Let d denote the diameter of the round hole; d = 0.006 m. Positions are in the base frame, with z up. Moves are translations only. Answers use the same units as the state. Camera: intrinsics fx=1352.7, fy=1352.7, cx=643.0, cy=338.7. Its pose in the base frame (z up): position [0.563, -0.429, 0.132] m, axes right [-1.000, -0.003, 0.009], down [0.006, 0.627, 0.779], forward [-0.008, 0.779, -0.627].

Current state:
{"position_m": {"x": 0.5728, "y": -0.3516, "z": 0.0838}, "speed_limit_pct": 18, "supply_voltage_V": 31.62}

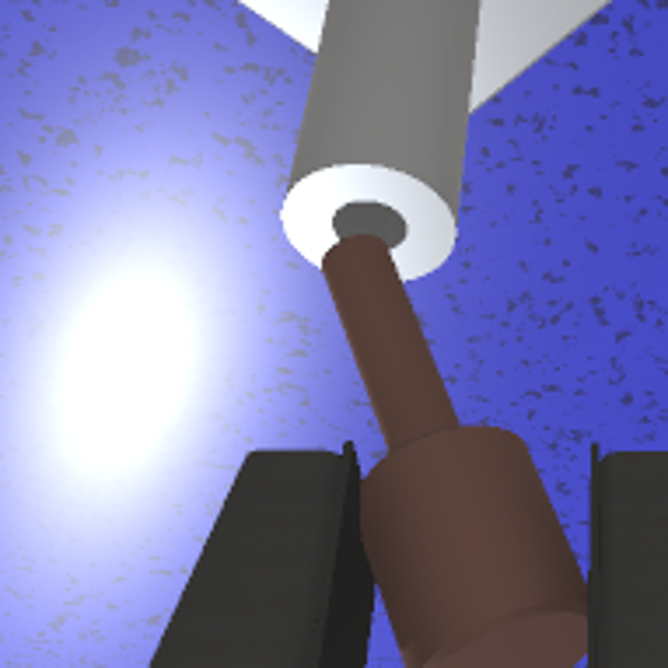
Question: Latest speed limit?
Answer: 18%
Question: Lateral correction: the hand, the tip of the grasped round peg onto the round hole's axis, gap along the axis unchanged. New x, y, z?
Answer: {"x": 0.5727, "y": -0.3490, "z": 0.0838}
